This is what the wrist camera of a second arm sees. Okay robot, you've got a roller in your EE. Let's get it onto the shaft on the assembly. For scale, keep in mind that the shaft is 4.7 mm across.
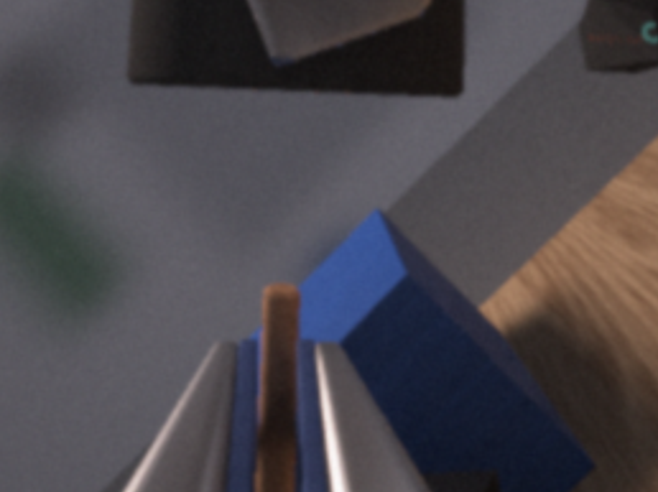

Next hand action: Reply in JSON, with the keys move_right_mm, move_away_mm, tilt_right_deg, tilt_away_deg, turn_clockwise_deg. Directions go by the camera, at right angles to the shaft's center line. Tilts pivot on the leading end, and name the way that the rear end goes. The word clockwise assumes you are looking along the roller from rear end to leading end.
{"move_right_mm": -0.6, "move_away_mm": 3.0, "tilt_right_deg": 0, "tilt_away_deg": 0, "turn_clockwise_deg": 0}
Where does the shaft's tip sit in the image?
[282, 287]
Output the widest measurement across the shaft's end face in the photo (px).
29 px
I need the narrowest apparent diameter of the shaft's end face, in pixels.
9 px
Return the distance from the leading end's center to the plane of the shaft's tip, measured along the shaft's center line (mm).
25 mm
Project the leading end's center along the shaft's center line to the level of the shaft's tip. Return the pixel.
[286, 295]
